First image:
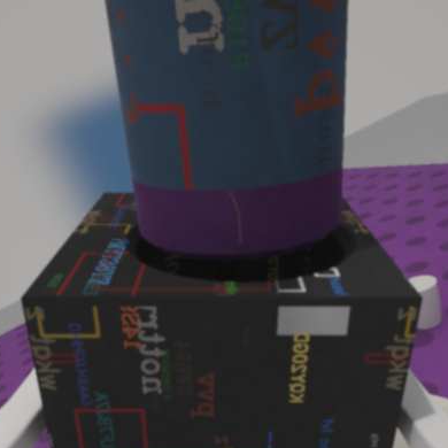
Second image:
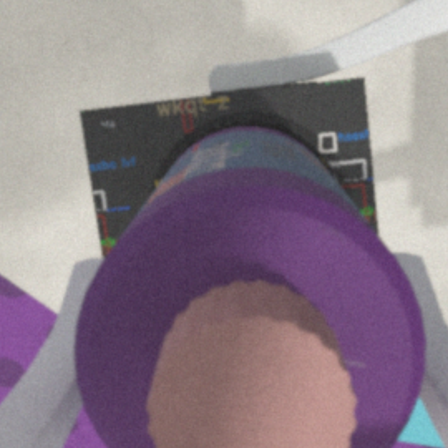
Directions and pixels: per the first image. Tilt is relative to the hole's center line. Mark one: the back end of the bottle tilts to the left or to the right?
left
